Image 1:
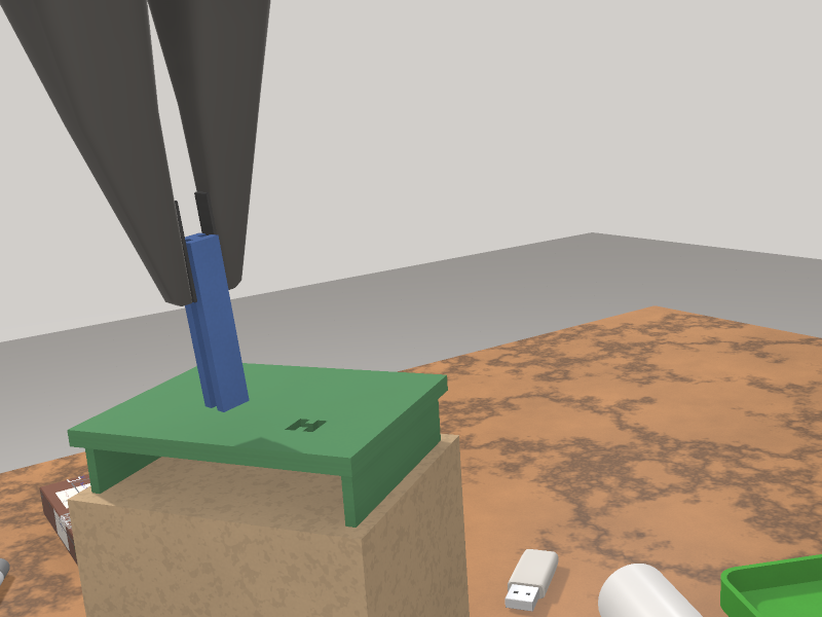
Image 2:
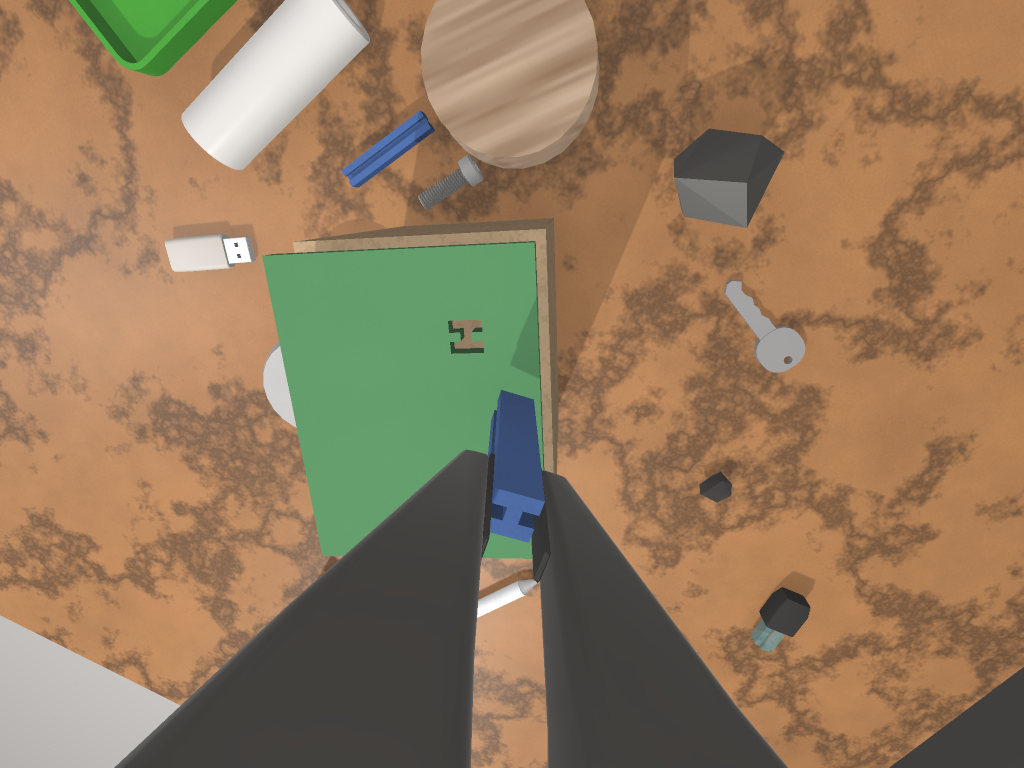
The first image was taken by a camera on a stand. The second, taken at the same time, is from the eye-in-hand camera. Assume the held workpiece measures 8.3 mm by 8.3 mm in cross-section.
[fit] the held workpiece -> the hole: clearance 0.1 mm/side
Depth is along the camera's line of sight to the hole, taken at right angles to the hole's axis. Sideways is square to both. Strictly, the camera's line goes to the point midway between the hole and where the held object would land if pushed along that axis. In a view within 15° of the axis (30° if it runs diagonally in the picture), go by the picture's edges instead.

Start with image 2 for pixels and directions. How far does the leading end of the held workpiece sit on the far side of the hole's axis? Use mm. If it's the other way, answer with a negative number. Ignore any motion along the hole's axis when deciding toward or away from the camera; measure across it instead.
9
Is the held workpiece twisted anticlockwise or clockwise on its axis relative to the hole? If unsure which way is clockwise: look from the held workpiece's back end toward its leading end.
clockwise
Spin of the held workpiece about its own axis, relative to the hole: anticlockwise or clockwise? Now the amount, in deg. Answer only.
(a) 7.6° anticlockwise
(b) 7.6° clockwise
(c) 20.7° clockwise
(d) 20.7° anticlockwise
c
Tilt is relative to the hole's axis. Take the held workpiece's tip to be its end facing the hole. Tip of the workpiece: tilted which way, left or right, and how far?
5.3° to the left
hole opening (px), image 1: (306, 425)
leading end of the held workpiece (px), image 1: (227, 403)
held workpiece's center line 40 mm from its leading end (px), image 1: (198, 256)
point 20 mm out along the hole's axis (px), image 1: (299, 353)
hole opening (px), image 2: (466, 336)
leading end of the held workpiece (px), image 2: (512, 409)
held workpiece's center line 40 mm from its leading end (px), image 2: (512, 499)
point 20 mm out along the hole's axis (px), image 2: (449, 359)
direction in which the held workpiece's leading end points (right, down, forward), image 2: [0.00, -0.34, 0.94]
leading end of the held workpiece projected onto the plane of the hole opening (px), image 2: (515, 396)
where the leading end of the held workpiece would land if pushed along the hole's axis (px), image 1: (231, 435)
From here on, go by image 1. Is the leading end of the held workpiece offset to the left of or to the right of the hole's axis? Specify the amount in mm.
left, 20 mm
